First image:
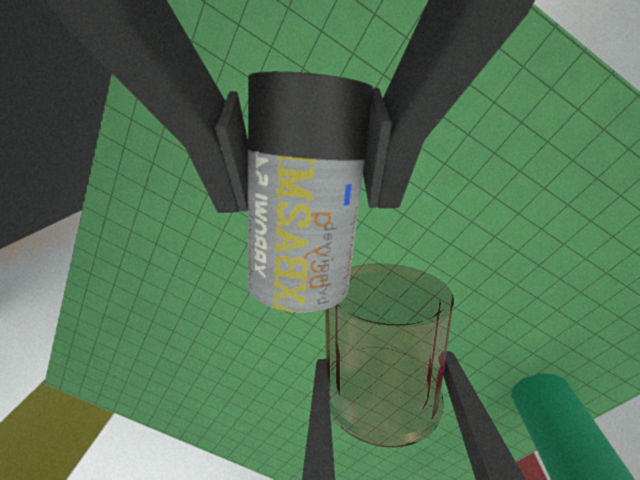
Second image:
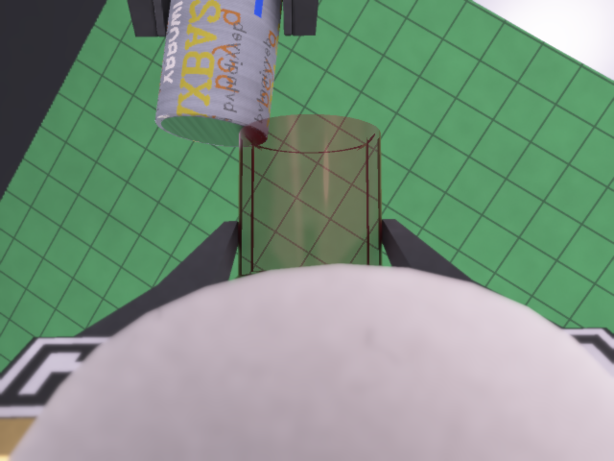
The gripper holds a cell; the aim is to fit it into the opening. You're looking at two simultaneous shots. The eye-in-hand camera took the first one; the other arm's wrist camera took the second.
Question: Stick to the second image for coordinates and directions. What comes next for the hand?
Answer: Tilt the cell's back end 6.0 degrees left, pivoting on its tip. Move the cell 28.9 mm right and 4.8 mm toward the camera. Then slide it straight in.
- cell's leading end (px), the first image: (298,285)
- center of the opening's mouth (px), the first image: (386,289)
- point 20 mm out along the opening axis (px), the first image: (389,232)
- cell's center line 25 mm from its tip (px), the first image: (303,212)
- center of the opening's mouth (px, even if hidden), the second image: (309,136)
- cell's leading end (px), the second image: (212,132)
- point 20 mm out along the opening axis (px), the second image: (309,70)
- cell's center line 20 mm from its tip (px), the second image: (220,68)
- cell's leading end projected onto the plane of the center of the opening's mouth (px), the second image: (212,138)
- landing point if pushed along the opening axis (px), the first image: (298,289)
